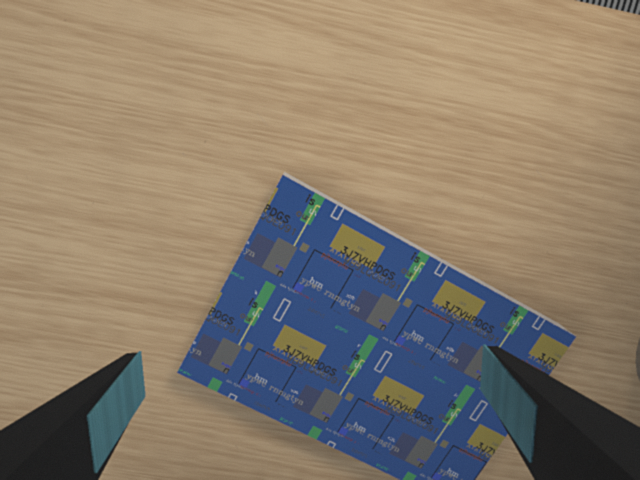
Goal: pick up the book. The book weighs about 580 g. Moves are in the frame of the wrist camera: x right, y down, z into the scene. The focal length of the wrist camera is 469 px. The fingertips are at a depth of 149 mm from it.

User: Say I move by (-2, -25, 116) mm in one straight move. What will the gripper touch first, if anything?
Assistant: Nothing

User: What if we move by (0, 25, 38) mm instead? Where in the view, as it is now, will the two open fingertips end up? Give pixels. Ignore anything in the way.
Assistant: (180, 410) and (448, 404)

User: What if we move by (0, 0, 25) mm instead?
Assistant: (168, 354) and (458, 349)
